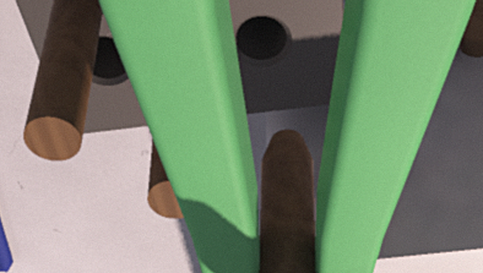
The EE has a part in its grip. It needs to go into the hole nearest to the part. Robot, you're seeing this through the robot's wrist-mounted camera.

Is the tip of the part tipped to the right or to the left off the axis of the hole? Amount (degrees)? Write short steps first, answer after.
Tip at (287,142)
20 mm back along its center line: (287,225)
If it were straight, that would be at (292,223)
The difference has a component of 5.0 px to the left
At about 6.13 px/mm, that's 5.0 / 6.13 = 0.8 mm
Its tail end leans asin(0.8 / 20) = 2° that way, so its tip points to the right
Answer: right, 2 degrees
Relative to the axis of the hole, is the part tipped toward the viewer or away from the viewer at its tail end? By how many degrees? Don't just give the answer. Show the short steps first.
If it were straight, the part would be seen about 41° from end-on
It's seen about 42° from end-on
Its tail end leans 42 - 41 = 1° away from the viewer, so its tip points toward the viewer
Answer: away, 1 degree
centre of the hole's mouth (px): (261,41)
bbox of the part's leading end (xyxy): [270, 129, 304, 154]
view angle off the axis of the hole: 35 degrees
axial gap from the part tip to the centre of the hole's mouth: 30.5 mm
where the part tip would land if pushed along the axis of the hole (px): (280,40)
